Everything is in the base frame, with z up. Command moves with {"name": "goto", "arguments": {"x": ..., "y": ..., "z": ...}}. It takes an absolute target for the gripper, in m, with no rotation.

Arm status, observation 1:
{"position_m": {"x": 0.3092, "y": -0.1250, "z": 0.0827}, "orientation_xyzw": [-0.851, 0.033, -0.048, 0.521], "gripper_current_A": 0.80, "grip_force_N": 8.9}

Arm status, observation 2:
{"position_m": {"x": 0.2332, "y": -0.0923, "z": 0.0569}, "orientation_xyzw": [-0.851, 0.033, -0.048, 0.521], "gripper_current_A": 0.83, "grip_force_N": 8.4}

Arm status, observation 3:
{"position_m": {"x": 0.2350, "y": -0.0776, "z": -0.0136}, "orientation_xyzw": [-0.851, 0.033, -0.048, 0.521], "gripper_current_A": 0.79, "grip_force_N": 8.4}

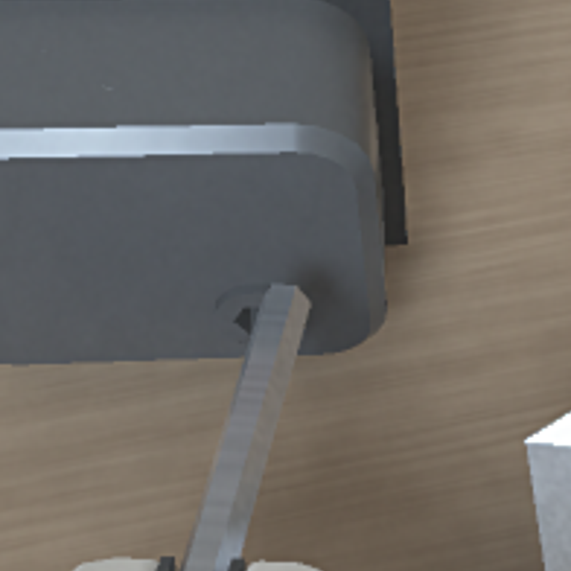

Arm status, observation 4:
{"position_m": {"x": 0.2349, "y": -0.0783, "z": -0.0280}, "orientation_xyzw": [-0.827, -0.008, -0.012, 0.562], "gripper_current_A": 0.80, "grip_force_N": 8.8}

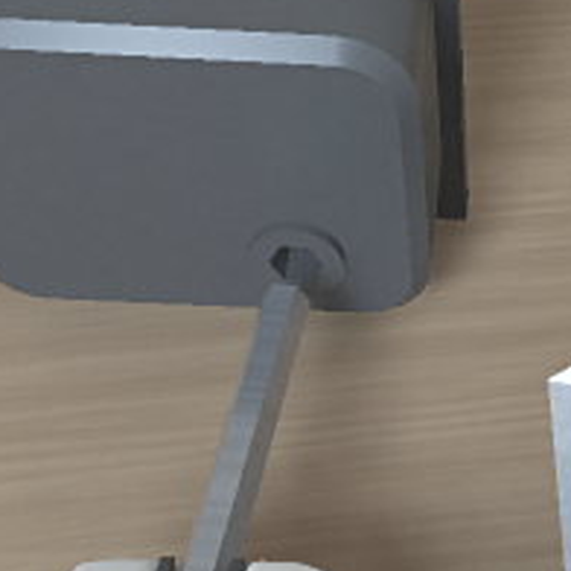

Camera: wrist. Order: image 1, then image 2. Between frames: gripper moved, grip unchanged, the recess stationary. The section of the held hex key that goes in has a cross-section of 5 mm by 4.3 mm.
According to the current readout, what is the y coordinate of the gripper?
-0.0783
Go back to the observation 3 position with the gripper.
{"name": "goto", "arguments": {"x": 0.2350, "y": -0.0776, "z": -0.0136}}
